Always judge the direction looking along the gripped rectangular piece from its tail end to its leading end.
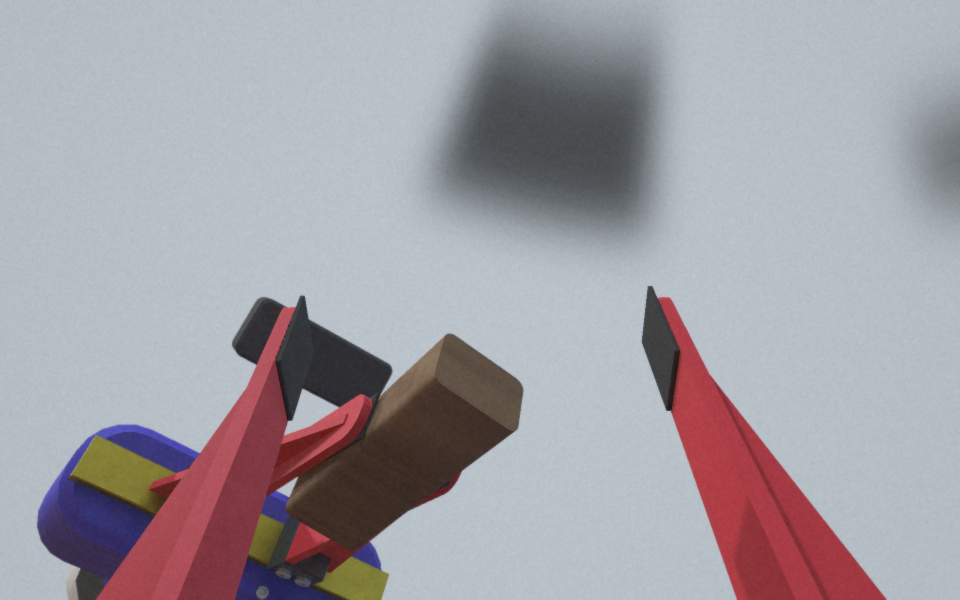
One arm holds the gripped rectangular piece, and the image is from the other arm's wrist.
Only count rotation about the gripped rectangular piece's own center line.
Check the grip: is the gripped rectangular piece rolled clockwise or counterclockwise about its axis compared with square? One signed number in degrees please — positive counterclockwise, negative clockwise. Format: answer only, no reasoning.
4
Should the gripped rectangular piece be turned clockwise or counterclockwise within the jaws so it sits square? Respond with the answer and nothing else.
Clockwise
